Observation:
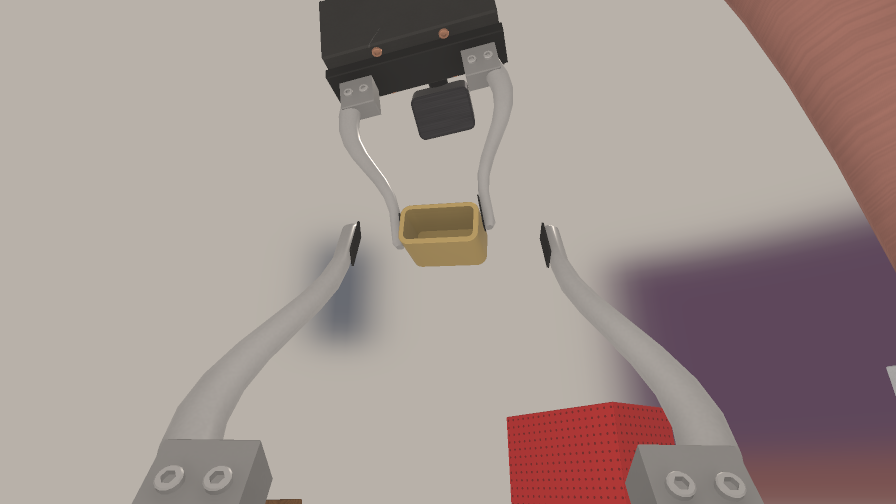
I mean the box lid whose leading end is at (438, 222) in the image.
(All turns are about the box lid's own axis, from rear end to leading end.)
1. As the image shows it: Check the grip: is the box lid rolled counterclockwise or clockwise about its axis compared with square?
clockwise
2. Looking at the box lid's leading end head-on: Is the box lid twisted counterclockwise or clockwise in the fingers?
clockwise
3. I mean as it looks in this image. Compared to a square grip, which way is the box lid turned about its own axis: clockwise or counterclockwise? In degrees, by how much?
11° clockwise
